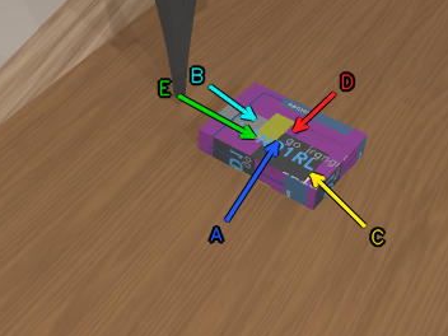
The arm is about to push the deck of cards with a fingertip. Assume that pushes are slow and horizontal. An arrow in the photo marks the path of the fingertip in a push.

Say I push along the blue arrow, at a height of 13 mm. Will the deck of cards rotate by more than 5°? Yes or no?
No
